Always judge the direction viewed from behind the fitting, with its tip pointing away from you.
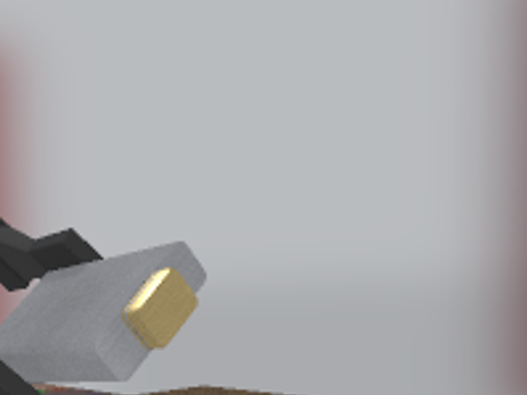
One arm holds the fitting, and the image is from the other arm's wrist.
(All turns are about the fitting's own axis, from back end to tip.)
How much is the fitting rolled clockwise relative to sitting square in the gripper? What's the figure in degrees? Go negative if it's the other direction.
-9

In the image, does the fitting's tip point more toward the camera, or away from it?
Toward
